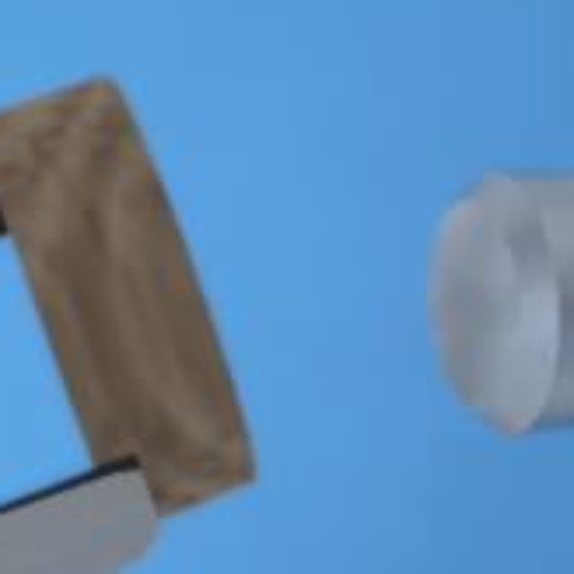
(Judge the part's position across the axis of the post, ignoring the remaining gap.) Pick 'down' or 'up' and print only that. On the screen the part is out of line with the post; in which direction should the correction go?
down
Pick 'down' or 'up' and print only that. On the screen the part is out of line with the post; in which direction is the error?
up
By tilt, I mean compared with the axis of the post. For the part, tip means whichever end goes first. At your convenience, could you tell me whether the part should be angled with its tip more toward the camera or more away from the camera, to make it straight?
Away
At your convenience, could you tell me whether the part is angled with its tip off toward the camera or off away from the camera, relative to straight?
Toward
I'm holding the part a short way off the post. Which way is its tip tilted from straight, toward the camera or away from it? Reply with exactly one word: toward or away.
toward
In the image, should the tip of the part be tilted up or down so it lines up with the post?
down
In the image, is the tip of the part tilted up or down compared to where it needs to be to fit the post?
up
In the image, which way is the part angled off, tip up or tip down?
Tip up
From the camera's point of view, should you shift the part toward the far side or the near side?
The near side
